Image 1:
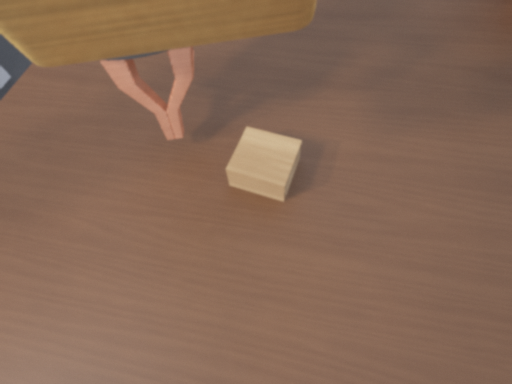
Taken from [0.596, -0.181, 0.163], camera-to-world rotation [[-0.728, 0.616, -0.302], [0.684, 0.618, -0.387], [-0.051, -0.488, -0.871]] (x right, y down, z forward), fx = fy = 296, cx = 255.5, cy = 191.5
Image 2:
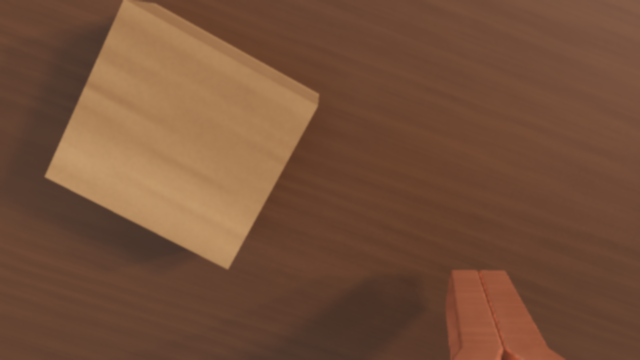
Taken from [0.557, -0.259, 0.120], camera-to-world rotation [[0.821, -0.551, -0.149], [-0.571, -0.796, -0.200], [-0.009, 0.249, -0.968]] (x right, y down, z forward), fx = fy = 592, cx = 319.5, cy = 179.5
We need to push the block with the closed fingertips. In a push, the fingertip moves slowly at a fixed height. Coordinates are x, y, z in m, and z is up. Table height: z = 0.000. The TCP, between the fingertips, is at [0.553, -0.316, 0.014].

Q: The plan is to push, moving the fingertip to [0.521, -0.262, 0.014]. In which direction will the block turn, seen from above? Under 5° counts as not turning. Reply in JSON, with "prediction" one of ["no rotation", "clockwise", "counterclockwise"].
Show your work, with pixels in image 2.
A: The push goes from [474, 289] to [171, 155].
In image 2, it goes mostly left.
The center of mass is at [190, 132]. Projected to the push's height, it's at [184, 137].
The push's line passes below the center of mass.
Pushing left, below the center of mass, turns it clockwise.
Answer: {"prediction": "clockwise"}

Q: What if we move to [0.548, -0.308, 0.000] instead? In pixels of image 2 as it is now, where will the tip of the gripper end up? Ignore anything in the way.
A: [422, 245]

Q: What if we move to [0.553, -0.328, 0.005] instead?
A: [491, 311]
